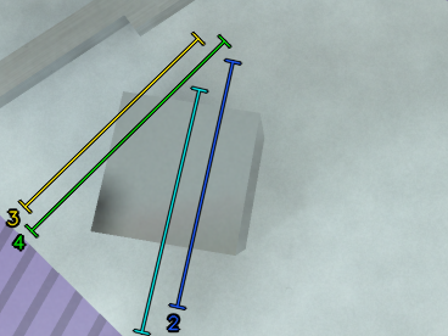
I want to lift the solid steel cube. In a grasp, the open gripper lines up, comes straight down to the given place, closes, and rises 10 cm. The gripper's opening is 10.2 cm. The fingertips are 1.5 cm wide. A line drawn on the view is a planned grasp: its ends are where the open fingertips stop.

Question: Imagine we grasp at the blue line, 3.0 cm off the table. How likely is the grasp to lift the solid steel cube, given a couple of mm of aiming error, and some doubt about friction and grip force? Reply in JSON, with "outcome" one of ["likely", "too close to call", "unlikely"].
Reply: {"outcome": "likely"}
